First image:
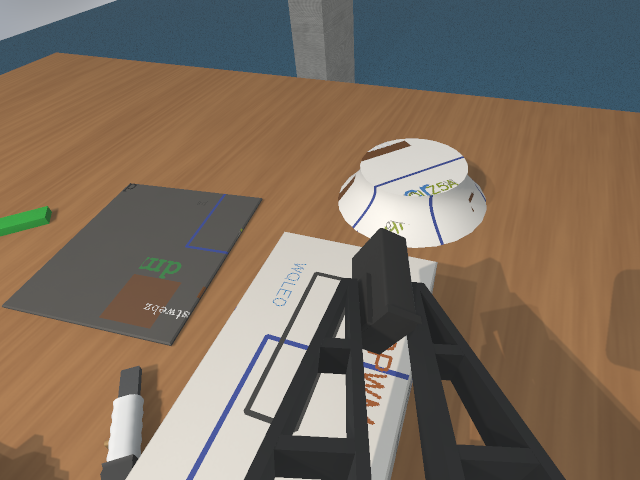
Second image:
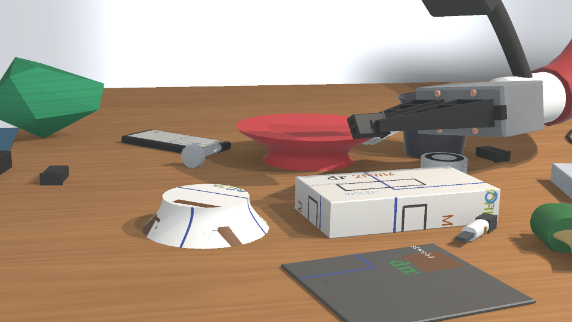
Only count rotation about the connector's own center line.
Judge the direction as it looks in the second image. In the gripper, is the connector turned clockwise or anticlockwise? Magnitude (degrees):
Anticlockwise, 25°
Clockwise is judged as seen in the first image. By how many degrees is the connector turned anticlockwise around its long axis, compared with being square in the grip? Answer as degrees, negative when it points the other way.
-25
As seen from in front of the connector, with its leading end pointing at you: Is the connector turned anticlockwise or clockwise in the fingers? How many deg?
Anticlockwise, 25°
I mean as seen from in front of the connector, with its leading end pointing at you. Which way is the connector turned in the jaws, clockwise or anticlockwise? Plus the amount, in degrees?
Anticlockwise, 25°
